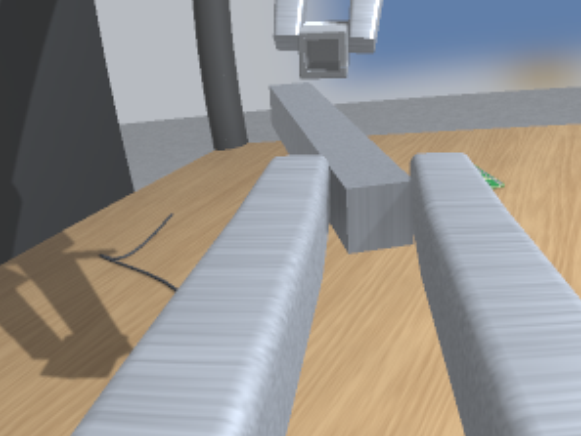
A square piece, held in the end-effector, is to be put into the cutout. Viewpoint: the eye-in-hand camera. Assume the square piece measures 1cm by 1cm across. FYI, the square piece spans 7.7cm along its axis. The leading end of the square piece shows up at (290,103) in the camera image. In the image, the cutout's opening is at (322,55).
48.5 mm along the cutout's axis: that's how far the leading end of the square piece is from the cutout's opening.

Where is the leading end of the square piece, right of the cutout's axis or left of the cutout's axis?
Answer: Left
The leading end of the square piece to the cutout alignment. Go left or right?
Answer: Right
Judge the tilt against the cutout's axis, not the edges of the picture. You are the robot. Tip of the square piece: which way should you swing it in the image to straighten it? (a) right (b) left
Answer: a
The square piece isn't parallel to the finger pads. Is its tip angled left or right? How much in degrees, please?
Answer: 16 degrees left
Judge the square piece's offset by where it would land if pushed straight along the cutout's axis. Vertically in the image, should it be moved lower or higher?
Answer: Higher
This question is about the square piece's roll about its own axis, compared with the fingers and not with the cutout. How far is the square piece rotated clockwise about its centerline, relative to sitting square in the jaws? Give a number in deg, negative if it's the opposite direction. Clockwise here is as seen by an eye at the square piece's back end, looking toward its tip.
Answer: 0
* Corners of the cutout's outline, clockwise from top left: (305,39), (338,39), (339,71), (306,71)
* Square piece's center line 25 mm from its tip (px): (309,127)
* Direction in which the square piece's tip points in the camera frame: [-0.28, -0.30, 0.91]
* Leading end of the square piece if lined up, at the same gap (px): (310,87)
